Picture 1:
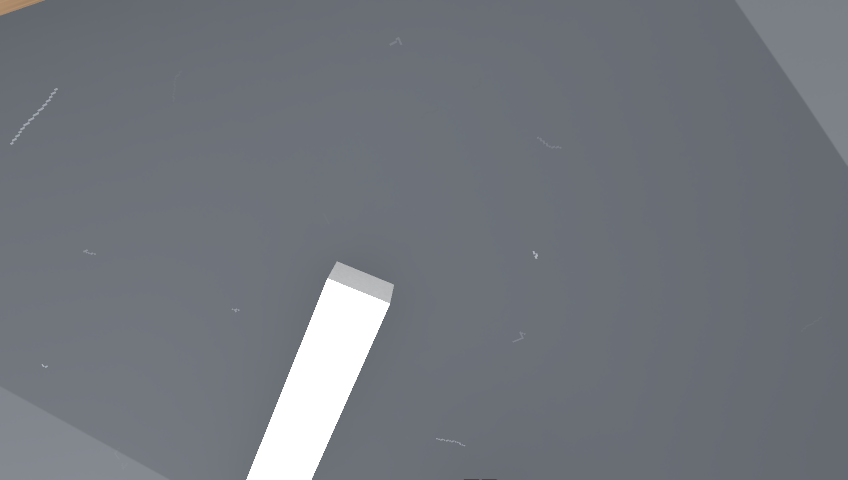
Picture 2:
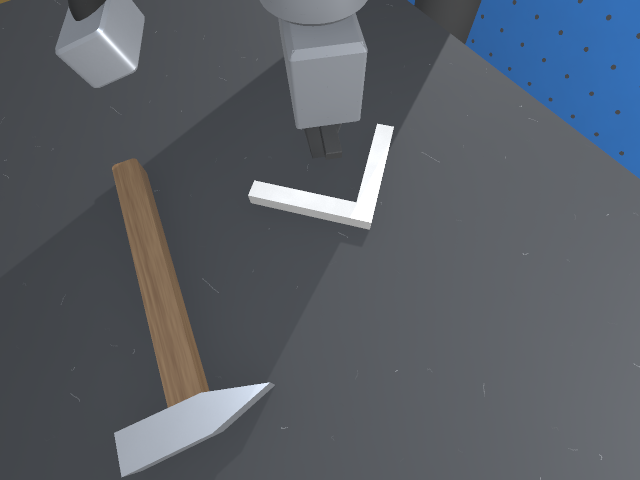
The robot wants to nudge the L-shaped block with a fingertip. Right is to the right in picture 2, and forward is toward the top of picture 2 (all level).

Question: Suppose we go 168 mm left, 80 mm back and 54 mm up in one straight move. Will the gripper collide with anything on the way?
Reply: No
